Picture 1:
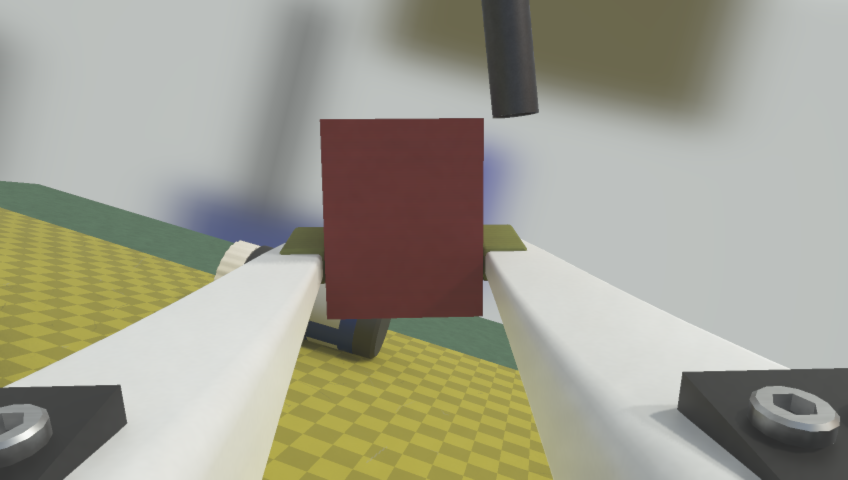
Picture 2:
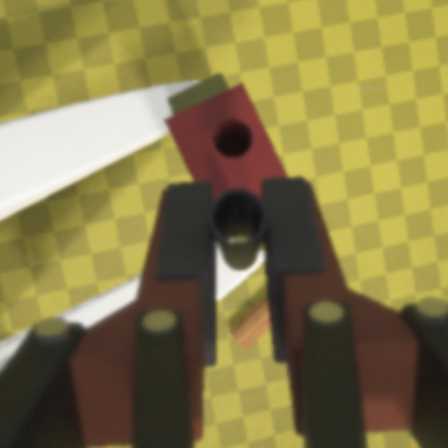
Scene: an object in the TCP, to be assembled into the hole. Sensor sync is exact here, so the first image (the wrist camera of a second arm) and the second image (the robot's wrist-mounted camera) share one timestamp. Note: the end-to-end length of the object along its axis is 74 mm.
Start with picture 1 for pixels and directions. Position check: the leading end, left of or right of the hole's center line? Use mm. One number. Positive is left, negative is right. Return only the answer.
-28
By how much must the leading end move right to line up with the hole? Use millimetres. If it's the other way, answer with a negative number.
-28
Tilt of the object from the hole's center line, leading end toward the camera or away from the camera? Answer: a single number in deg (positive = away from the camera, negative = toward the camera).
-1.9
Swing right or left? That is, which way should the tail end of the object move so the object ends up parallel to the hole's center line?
Right
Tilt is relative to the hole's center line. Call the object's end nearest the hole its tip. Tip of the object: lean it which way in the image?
Left
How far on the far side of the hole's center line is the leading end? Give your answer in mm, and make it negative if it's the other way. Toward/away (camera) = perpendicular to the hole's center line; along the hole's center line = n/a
-9
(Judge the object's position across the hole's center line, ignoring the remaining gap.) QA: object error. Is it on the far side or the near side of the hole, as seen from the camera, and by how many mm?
Near side, 9 mm
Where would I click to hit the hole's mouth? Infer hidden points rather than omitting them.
x=383, y=122
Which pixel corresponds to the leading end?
x=515, y=115
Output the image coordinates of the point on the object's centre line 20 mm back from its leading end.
x=506, y=13
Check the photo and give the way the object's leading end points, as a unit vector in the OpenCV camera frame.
[0.11, 0.99, 0.11]
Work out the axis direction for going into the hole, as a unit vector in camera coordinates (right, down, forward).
[0.01, 0.99, 0.15]
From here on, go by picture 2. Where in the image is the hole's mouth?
x=233, y=138
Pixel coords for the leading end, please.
x=240, y=253
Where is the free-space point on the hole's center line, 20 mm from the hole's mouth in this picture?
x=232, y=128
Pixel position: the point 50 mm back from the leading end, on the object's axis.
x=239, y=232
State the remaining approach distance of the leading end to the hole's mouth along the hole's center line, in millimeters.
1 mm
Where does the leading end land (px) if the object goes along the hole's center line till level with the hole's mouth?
x=240, y=252
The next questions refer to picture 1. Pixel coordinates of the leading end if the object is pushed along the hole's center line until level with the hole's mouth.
x=515, y=118
